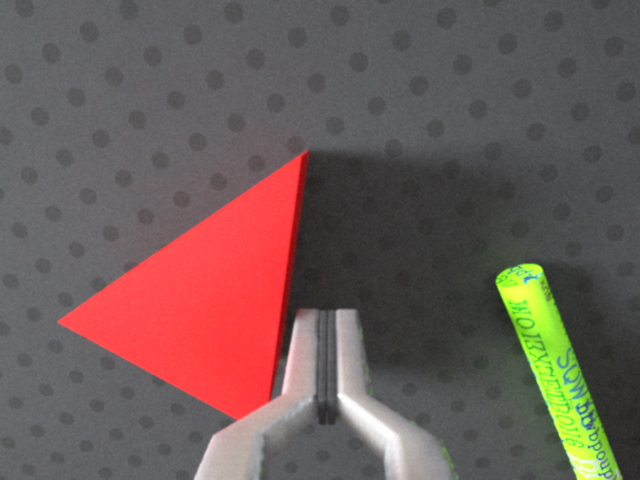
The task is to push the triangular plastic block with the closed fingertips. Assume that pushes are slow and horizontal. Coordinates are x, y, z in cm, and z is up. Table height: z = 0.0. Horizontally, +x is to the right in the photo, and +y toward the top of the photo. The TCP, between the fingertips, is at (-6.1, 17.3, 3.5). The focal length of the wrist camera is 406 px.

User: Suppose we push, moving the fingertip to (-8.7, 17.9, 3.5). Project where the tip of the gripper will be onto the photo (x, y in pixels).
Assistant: (245, 306)

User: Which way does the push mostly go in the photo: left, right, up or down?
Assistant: left

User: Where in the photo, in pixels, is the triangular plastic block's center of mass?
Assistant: (224, 285)

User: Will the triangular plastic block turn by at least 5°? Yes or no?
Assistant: No
